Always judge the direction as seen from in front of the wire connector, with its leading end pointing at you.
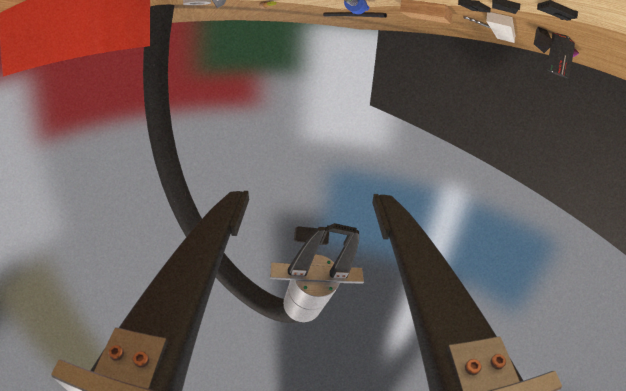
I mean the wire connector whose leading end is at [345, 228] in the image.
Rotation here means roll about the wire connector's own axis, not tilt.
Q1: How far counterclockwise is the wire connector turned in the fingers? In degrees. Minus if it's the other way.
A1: -6.9
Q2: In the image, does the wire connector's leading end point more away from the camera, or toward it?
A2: toward
